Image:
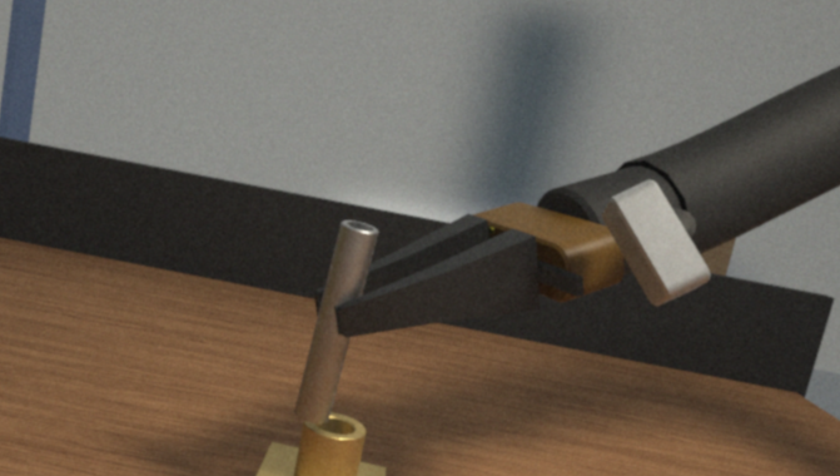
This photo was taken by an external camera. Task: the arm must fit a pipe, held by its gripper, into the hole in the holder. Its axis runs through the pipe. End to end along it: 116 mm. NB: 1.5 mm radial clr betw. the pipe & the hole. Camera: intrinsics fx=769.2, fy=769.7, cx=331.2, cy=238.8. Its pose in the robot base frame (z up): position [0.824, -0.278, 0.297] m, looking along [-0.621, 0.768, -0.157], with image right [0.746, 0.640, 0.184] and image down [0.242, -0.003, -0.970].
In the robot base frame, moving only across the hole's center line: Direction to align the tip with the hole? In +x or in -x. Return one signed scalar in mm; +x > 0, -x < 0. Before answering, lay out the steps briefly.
Move right ≈ 14.8 mm, along [0.80, 0.60, 0.00]
Move away from the camera ≈ 8.7 mm, along [-0.60, 0.80, 0.00]
x: 14.8 × 0.8 + 8.7 × -0.6 = 6.6 mm
So: +6.6
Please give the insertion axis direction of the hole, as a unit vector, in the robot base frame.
[0.00, 0.00, -1.00]
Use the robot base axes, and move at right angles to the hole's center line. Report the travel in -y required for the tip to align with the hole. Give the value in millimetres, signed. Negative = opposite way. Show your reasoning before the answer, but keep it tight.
Move right ≈ 14.8 mm, along [0.80, 0.60, 0.00]
Move away from the camera ≈ 8.7 mm, along [-0.60, 0.80, 0.00]
y: 14.8 × 0.6 + 8.7 × 0.8 = 15.8 mm
So: -15.8
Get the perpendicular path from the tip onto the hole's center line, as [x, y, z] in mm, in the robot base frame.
[6.6, 15.9, 0.0]
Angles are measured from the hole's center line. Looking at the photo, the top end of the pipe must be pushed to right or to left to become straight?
left
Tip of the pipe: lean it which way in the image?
Right
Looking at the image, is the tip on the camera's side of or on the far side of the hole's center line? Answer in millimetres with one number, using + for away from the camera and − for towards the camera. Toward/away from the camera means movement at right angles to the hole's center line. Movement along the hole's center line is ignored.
-8.7
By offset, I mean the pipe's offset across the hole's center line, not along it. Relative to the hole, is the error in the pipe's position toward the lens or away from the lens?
Toward the lens
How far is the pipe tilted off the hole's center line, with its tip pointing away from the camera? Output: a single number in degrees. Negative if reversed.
+5
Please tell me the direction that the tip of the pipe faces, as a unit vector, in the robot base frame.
[-0.10, 0.04, -0.99]
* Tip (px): [311, 414]
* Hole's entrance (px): [335, 425]
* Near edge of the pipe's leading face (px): [309, 422]
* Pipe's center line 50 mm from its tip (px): [331, 336]
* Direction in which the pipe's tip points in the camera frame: [-0.23, 0.94, 0.25]
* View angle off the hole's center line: 68°
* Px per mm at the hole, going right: 1.7
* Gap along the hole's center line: 7.1 mm
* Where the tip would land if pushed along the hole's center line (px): [309, 425]
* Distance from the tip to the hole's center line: 17.2 mm
